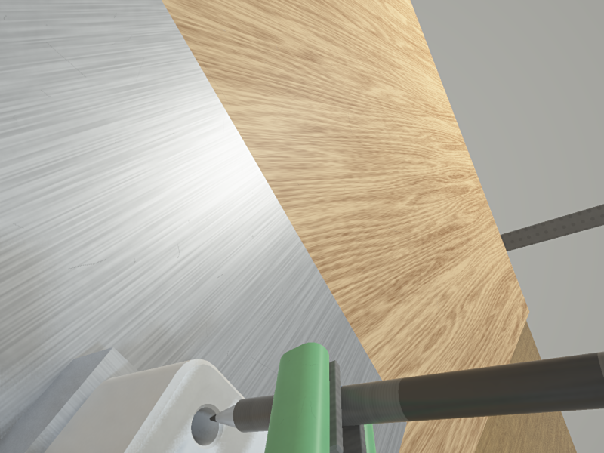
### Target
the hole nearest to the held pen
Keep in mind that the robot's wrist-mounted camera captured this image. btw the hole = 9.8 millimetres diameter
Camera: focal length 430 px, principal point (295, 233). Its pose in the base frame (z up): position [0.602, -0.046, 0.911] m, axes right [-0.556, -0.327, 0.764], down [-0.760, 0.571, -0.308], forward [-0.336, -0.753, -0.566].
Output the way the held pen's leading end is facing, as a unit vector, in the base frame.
[0.00, 0.00, -1.00]
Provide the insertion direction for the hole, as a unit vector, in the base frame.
[0.00, 0.00, -1.00]
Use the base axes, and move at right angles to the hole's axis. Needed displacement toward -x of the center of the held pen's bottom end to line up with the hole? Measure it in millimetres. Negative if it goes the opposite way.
2.8
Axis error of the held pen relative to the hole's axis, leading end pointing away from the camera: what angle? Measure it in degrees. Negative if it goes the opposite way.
0.0
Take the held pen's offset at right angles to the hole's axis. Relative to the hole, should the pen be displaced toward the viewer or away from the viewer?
Away from the viewer
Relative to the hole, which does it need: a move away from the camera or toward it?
away
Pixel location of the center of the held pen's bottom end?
(210, 418)
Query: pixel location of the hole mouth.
(207, 426)
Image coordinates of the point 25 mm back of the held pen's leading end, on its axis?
(279, 411)
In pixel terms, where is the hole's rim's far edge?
(221, 424)
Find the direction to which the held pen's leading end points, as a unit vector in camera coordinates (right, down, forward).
[-0.76, 0.31, 0.57]
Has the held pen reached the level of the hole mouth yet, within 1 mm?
No
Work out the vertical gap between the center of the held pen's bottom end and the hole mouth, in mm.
4.0 mm
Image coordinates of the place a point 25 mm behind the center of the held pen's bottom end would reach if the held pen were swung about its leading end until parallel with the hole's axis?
(279, 411)
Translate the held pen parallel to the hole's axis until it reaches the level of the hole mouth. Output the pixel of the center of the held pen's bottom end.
(201, 419)
